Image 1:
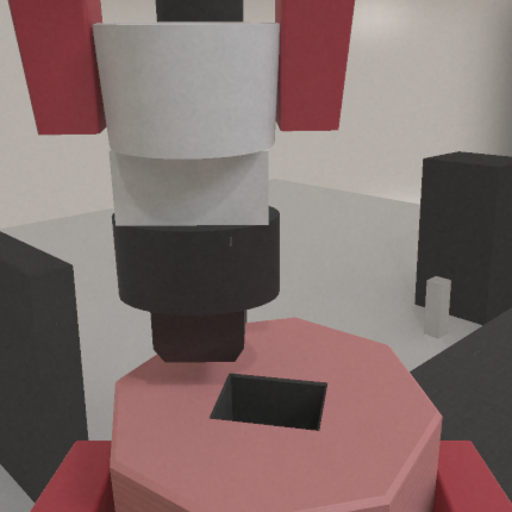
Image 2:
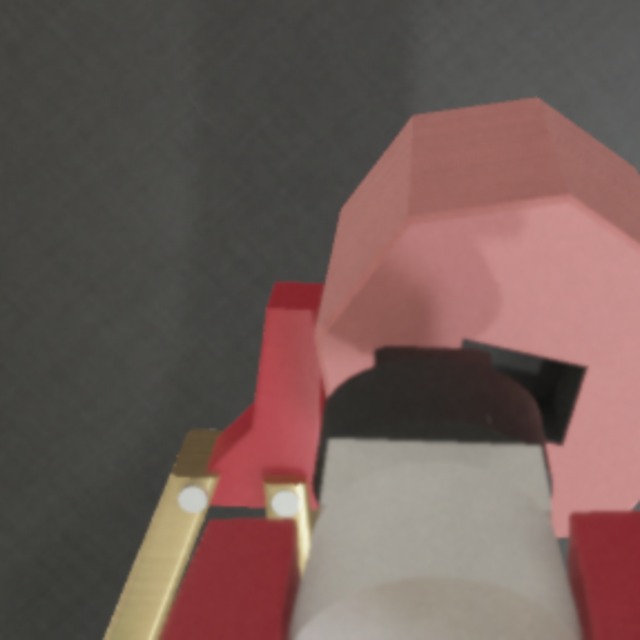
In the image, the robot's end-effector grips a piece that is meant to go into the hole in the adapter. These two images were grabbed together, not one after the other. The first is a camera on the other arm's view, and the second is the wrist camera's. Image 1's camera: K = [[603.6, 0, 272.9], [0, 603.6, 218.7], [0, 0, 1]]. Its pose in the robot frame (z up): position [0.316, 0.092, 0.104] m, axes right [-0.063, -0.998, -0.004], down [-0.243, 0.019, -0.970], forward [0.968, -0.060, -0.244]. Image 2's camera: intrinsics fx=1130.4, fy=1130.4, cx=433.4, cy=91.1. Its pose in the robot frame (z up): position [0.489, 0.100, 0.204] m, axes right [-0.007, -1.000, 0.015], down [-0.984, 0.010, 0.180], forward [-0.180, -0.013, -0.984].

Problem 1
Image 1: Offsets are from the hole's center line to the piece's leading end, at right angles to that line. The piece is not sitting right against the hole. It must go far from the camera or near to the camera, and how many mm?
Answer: Near to the camera, by 7.3 mm.
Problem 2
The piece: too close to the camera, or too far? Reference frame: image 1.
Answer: Too far
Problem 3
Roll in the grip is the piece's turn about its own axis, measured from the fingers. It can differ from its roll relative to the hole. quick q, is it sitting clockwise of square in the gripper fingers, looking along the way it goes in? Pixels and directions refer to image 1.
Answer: yes
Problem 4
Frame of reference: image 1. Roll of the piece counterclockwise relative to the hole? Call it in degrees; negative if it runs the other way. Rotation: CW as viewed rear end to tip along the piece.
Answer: 11
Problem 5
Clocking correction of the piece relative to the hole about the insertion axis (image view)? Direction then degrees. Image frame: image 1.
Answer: CW 11 deg
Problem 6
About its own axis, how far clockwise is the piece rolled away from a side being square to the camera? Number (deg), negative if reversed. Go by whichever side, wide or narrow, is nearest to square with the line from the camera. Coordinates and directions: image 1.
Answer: 7
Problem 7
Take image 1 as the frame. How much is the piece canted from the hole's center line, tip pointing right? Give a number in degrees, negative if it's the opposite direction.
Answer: -1
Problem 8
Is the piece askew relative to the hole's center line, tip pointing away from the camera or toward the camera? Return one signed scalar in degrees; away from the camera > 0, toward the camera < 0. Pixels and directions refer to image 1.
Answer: 0
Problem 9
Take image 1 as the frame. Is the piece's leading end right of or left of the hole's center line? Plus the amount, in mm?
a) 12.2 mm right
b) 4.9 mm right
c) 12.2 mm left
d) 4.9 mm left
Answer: c
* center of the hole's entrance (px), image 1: [270, 399]
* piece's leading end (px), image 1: [202, 349]
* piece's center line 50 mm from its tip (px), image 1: [190, 76]
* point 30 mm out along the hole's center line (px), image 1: [268, 245]
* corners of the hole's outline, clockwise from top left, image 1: [230, 374], [325, 383], [317, 429], [211, 417]
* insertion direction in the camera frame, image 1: [0.01, 0.94, 0.33]
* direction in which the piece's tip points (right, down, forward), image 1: [0.00, 0.95, 0.32]
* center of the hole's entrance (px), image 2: [513, 393]
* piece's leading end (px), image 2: [430, 373]
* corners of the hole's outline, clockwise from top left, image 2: [465, 341], [584, 368], [560, 443], [443, 417]
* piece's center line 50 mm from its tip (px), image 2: [435, 627]
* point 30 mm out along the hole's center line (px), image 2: [530, 520]
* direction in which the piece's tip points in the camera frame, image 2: [-0.01, -0.26, 0.97]
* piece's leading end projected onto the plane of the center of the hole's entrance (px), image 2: [430, 350]
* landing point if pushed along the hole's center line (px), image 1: [204, 380]
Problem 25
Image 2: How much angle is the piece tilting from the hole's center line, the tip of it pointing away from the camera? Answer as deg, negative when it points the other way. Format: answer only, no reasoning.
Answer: 0
